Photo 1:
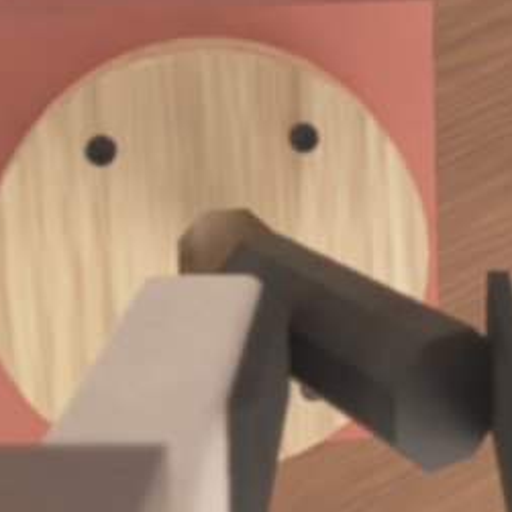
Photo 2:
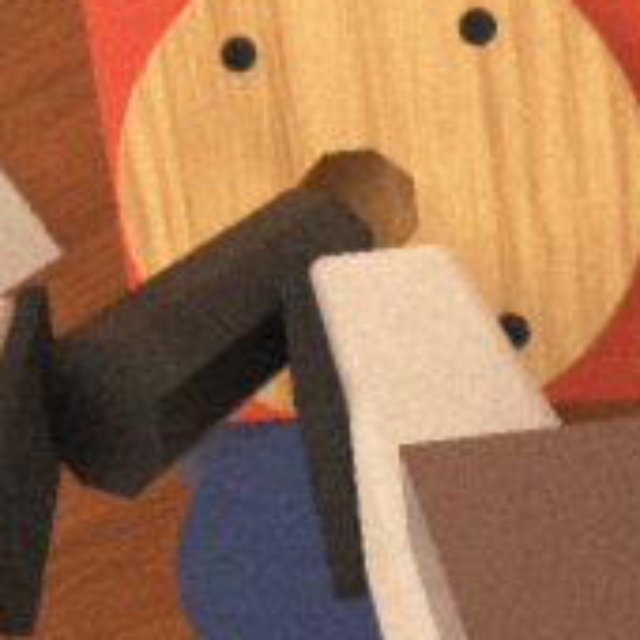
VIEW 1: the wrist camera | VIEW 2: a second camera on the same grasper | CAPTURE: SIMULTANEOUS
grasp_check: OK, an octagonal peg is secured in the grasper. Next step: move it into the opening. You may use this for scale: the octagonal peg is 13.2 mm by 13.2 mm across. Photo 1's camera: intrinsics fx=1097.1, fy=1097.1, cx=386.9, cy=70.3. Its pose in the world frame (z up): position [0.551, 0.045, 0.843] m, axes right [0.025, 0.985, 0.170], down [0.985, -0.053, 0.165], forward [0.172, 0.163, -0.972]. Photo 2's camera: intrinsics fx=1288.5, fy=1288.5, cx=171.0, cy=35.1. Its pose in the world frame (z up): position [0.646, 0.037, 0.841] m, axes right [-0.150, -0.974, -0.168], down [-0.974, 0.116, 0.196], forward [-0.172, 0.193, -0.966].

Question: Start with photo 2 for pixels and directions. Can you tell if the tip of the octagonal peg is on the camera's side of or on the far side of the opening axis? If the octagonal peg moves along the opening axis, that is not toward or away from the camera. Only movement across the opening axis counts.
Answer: Far side

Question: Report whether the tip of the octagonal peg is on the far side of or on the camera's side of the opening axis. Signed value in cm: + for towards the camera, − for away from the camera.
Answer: -0.10

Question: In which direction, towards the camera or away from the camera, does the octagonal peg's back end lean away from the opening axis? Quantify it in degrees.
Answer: 6.8 degrees away

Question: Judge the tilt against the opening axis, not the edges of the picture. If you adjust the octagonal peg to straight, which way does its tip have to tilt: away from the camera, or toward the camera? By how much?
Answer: Away from the camera, 6.8 degrees

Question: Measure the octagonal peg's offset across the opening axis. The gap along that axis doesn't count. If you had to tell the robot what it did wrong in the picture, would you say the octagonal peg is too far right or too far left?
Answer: I'd say it's too far left.

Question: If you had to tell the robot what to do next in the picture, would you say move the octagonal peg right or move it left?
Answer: I'd say move it right.

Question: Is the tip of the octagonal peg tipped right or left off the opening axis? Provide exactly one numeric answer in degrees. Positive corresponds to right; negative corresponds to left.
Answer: 24.9

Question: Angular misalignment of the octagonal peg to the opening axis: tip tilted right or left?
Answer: Right

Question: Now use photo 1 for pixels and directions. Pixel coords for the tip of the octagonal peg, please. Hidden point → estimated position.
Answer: (260, 289)

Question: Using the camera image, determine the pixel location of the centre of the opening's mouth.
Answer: (228, 258)

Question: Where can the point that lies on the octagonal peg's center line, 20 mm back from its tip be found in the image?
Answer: (352, 342)

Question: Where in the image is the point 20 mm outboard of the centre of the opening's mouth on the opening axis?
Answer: (233, 316)

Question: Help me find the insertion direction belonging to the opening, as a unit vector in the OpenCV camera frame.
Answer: [-0.17, -0.17, 0.97]

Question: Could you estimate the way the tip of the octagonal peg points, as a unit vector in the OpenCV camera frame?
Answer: [-0.58, -0.12, 0.80]

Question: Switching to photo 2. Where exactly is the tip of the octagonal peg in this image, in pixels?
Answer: (318, 251)

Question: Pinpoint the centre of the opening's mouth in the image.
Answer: (356, 207)

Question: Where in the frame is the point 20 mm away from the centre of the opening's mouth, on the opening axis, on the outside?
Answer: (350, 275)

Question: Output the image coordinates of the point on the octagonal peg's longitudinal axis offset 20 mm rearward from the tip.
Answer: (211, 331)

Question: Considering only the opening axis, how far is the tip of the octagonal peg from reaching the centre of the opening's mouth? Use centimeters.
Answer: 1.24 cm

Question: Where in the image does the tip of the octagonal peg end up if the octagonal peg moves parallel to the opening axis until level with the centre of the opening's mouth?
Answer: (324, 211)

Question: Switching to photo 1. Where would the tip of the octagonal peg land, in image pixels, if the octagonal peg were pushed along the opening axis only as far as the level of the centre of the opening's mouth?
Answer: (255, 255)

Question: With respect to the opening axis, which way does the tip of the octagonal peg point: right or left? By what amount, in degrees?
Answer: 25.7 degrees left

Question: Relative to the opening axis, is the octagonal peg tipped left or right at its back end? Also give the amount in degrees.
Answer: 25.7 degrees right
